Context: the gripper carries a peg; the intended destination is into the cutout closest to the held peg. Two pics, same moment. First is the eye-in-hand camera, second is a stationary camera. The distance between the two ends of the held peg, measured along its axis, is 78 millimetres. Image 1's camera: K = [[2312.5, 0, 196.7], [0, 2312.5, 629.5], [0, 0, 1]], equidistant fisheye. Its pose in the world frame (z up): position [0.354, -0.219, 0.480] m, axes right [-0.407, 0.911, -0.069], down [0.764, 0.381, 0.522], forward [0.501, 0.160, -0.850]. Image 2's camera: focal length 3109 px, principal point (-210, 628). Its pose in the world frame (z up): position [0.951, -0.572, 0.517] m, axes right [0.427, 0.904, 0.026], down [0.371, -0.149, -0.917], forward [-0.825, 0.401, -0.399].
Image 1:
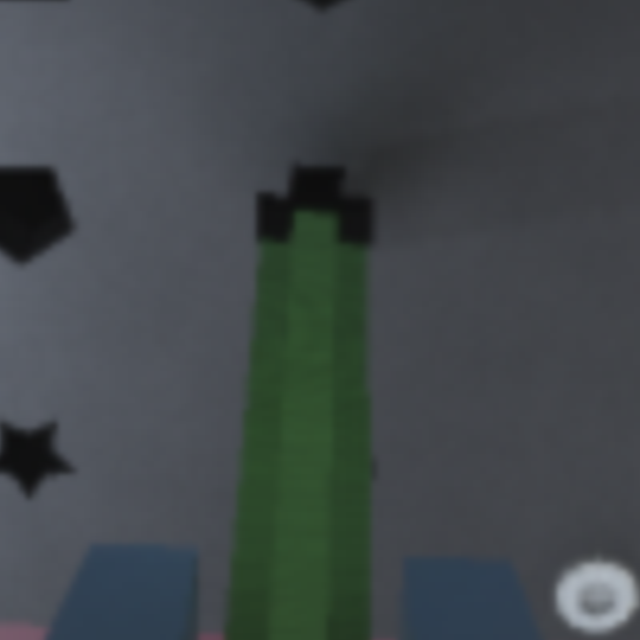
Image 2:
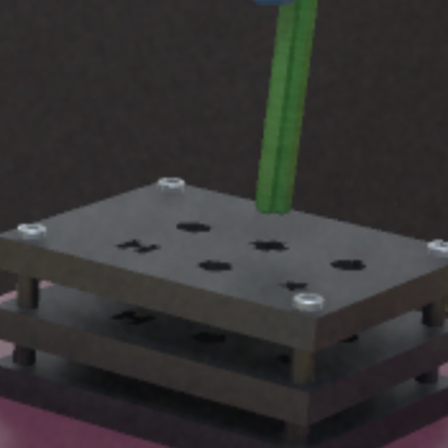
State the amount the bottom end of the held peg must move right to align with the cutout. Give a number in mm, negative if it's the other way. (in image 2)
+0.1
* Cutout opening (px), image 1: (315, 220)
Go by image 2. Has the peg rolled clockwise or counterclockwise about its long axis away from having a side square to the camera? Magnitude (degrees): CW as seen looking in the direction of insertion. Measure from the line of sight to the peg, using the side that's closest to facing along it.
Can't tell exactly from this view: probably between 46° clockwise and 11° clockwise. I'd look again from closer, or from another side.
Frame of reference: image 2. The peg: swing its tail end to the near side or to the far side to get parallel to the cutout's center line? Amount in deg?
1° to the far side
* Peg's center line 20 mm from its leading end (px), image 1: (307, 396)
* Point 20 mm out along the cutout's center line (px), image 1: (308, 334)
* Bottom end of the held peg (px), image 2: (272, 210)
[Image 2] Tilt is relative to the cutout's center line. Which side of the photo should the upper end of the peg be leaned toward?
The left.
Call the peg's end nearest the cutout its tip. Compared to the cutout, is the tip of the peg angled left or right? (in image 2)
Left.
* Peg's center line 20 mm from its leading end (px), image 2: (283, 119)
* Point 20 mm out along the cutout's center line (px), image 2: (277, 155)
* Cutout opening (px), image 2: (269, 246)
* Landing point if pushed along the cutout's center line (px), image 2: (269, 245)
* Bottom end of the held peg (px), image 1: (313, 259)
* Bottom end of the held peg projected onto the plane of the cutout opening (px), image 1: (315, 217)
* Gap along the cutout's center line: 7.8 mm
